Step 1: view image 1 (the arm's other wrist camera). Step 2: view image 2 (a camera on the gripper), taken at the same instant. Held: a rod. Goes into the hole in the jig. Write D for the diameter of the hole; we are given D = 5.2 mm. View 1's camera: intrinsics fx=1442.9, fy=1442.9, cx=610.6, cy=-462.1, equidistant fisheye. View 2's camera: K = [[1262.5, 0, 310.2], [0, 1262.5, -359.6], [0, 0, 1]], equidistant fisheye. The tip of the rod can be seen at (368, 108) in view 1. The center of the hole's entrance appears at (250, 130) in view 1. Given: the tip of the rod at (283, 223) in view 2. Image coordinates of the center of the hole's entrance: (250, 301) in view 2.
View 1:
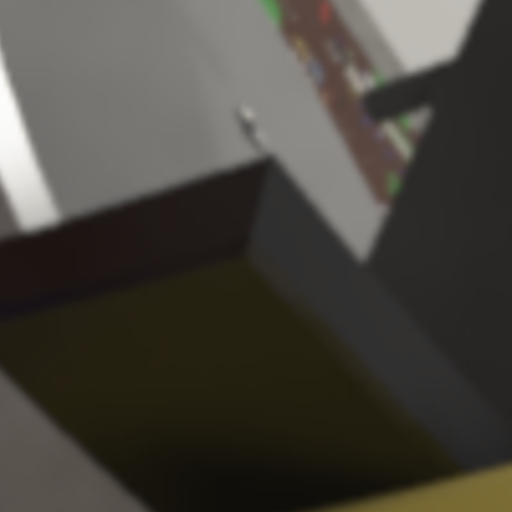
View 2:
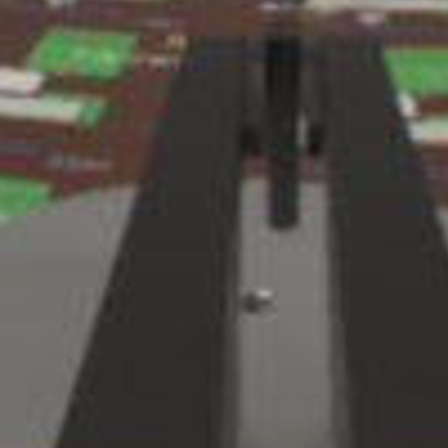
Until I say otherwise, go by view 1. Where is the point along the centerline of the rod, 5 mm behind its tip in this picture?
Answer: (411, 93)
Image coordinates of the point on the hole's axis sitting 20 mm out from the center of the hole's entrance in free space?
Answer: (423, 42)
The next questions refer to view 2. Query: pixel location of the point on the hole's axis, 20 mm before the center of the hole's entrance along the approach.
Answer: (251, 160)
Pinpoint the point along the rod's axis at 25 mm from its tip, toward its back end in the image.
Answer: (282, 59)
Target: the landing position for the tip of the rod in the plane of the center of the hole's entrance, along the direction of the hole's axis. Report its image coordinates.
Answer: (282, 302)
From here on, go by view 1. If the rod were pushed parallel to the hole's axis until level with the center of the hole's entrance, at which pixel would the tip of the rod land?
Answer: (270, 157)
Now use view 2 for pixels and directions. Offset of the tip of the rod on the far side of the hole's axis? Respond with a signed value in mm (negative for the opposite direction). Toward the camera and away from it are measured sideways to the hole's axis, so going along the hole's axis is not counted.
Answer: 0
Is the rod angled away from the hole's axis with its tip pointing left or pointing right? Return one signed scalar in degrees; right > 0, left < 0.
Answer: 1
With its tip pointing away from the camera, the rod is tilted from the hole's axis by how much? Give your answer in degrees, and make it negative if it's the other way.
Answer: 15
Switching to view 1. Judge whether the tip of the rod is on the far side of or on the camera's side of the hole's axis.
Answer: Far side
